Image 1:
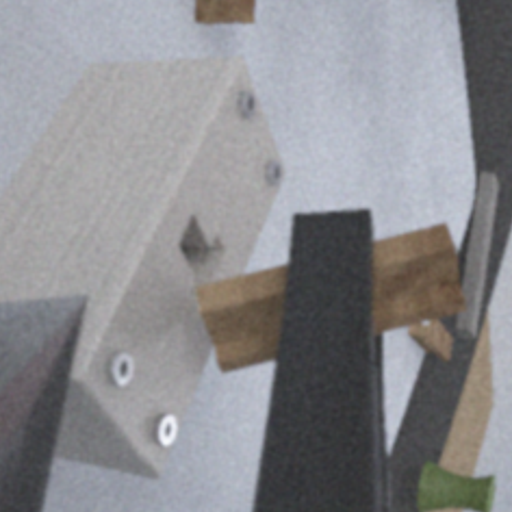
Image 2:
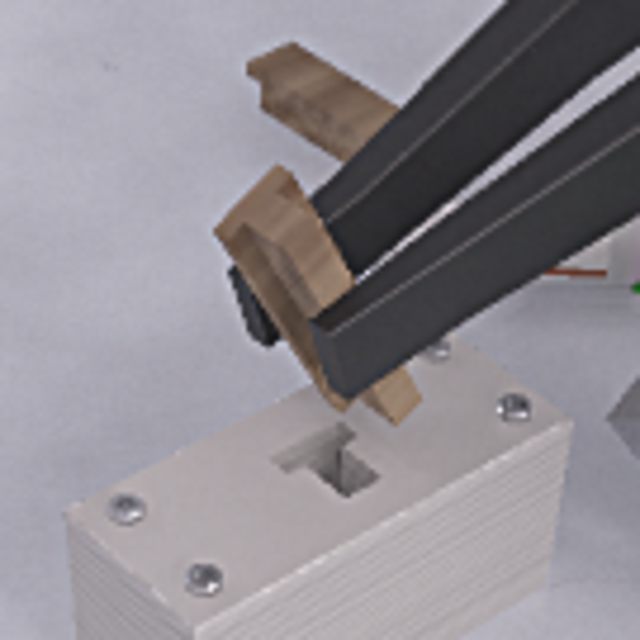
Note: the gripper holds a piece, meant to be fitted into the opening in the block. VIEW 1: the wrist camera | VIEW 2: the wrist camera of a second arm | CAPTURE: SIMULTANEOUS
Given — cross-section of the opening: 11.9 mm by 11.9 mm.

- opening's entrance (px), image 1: [199, 255]
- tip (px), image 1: [207, 323]
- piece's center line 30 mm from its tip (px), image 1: [412, 270]
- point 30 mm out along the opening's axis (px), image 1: [394, 269]
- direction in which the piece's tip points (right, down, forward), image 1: [-0.97, 0.25, 0.01]
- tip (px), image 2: [383, 393]
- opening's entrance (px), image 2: [333, 463]
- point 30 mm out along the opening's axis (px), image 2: [343, 264]
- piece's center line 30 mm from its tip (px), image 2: [293, 249]
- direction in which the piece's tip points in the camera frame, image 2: [0.38, 0.39, 0.84]
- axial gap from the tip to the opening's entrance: 4.4 mm
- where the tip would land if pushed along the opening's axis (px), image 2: [381, 420]
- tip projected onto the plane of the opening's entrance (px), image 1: [180, 320]

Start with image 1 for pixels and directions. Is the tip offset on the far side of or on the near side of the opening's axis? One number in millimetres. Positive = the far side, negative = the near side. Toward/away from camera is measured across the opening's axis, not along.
-3.9

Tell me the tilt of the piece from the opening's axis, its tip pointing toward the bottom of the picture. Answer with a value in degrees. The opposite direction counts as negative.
19.4

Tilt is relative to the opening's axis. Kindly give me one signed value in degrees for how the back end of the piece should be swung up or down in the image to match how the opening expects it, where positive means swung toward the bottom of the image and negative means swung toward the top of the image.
+19.4°

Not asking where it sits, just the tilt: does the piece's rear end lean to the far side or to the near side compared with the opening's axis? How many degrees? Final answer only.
far side, 20.1 deg

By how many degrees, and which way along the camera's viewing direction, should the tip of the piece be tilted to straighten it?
20.1° away from the camera

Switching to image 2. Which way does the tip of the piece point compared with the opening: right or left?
Right

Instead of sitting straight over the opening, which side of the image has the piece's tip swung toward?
Right
